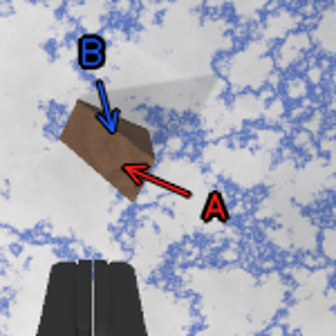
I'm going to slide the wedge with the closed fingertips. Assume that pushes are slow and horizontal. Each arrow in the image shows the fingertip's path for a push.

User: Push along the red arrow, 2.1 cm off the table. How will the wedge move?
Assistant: It slides, and turns clockwise by about 20° (seen from above).
